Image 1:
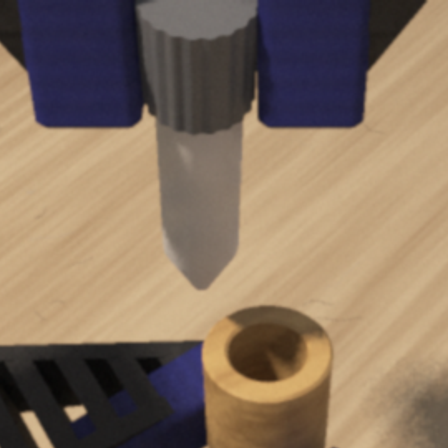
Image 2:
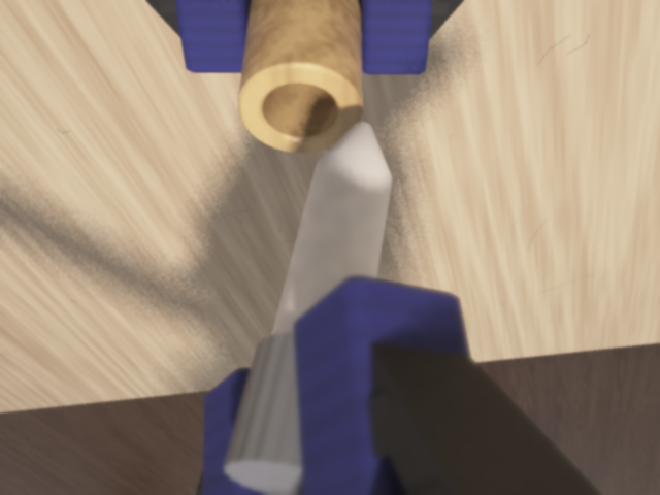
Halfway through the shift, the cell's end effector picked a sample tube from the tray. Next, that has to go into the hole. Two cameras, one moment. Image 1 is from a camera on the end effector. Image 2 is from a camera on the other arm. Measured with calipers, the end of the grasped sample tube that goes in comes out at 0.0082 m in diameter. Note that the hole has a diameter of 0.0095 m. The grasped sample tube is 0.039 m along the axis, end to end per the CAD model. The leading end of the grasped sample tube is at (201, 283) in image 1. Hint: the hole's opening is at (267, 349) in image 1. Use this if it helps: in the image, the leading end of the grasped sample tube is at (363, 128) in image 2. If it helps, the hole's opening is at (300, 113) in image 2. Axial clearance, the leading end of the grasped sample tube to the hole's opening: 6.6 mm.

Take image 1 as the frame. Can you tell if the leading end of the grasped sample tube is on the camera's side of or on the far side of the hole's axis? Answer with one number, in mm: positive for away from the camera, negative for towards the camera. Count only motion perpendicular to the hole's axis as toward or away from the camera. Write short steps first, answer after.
Image 1: tip at (201, 283), hole at (267, 349)
Image 2: tip at (363, 128), hole at (300, 113)
Let g be the gap along the axis, d the offset away from image 1's camera, and s the offset to the right in image 1
s ≈ -7.5 mm
In image 1 it looks 7.5 mm out along the axis: 0.67 g + 0.74 d + 0.03 s = 7.5
In image 2 it looks 7.1 mm across the axis (right is positive): 0.92 d - 0.4 s = 7.1
Solving: g = 6.6 mm, d = 4.5 mm
So: 4.5
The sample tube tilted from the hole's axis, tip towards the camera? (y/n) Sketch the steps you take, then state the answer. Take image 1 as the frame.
If it were straight, the sample tube would be seen about 46° from end-on
It's seen about 37° from end-on
Its back end leans 46 - 37 = 9° towards the camera, so its tip points away from the camera
So: No
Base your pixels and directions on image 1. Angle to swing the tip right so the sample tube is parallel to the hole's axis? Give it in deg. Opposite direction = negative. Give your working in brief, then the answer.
Tip at (201, 283)
30 mm back along its center line: (198, 82)
If it were straight, that would be at (187, 48)
The difference has a component of 11.1 px right
At about 11.0 px/mm, that's 11.1 / 11.0 = 1.0 mm
Its back end leans asin(1.0 / 30) = 2° that way, so its tip points left
So: 2
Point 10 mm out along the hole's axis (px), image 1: (268, 288)
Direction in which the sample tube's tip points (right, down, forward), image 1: [-0.05, 0.50, 0.86]
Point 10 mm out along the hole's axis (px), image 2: (296, 177)
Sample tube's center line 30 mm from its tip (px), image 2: (311, 374)
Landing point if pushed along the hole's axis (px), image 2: (362, 87)
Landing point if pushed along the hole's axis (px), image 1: (203, 323)
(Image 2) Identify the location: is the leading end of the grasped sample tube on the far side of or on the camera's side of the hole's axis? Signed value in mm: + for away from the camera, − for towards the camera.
-4.6
